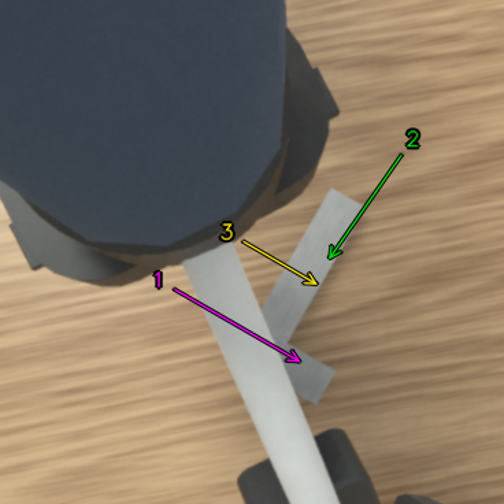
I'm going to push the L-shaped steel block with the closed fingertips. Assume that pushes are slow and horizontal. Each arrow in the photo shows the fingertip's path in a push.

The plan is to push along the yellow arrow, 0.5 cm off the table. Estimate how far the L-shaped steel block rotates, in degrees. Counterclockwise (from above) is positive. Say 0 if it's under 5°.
-27

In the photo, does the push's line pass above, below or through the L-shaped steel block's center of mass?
Above it

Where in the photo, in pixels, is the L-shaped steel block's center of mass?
(299, 303)

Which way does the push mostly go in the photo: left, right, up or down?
right

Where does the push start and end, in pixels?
From (243, 241) to (315, 283)
